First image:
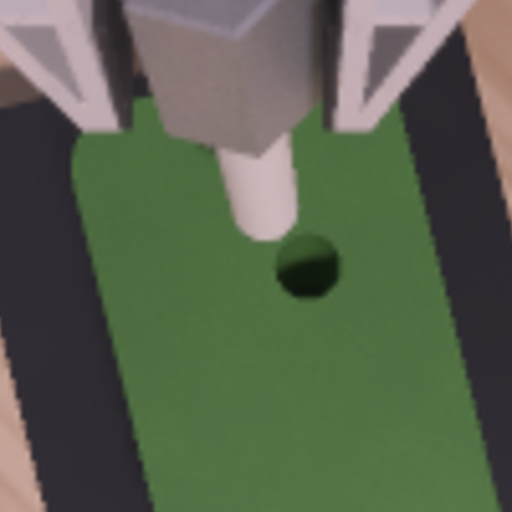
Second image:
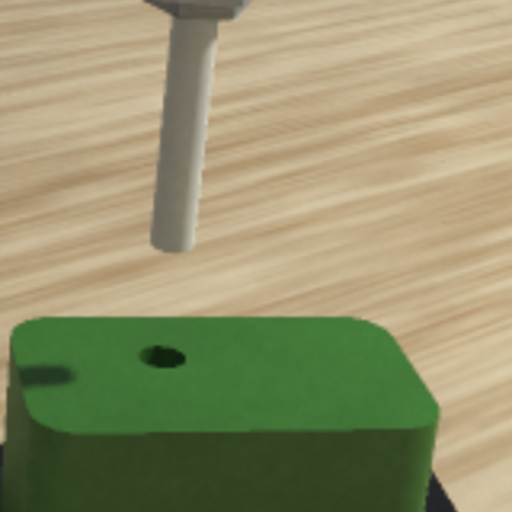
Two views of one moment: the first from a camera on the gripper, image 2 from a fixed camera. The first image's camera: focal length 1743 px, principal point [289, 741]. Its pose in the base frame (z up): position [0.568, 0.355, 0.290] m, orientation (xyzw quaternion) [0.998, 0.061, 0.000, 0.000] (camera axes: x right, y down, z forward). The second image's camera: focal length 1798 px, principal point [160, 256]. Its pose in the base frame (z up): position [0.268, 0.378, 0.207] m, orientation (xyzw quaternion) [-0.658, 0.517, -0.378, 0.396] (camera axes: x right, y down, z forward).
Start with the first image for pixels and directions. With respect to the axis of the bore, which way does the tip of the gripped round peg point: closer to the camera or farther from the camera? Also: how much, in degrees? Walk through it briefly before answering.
If it were straight, the gripped round peg would be seen about 17° from end-on
It's seen about 17° from end-on
Its top leans 17 - 17 = 0°
Final answer: 0°
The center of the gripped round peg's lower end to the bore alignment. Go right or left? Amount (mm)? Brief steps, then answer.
Tip at [265, 207], bore at [308, 266]
Gap along the axis ≈ 25.3 mm
Pushed straight in, it lands at [268, 265]
Its miss has a component of 40.2 px left
Scale that way ≈ 7.44 px/mm
Offset = 40.2 / 7.44 = 5.4 mm
Final answer: 5.4 mm right
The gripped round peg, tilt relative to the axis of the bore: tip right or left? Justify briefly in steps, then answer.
Tip at [265, 207]
50 mm back along its center line: [232, 43]
If it were straight, that would be at [257, 39]
The difference has a component of 25.9 px left
At about 10.97 px/mm, that's 25.9 / 10.97 = 2.4 mm
Its top leans asin(2.4 / 50) = 3° that way, so its tip points right
Final answer: Right
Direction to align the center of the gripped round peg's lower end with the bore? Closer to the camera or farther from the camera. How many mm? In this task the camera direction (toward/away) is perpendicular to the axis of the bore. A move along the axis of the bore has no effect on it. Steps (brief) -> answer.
The first image: tip at [265, 207], bore at [308, 266]
The second image: tip at [171, 243], bore at [162, 357]
Let g be the gap along the axis, d the offset away from the first image's camera, and s the offset to the right in the first image
s ≈ -5.4 mm
In the first image it looks 6.6 mm out along the axis: 0.26 g + 0.96 d + 0.04 s = 6.6
In the second image it looks 20.2 mm out along the axis: 0.89 g + 0.01 d + 0.45 s = 20.2
Solving: g = 25.4 mm, d = 0.2 mm
Final answer: 0.2 mm closer
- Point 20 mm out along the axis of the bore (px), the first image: [309, 222]
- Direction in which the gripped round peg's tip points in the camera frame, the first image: [0.05, -0.01, 1.00]
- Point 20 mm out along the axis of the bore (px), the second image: [171, 258]
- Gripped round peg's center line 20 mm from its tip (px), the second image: [182, 139]
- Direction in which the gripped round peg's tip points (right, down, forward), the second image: [-0.09, 0.89, 0.44]
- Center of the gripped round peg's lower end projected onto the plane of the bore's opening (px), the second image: [159, 370]
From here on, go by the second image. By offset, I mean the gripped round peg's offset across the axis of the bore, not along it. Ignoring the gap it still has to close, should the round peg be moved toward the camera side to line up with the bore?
No
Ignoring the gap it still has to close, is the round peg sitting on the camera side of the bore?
Yes
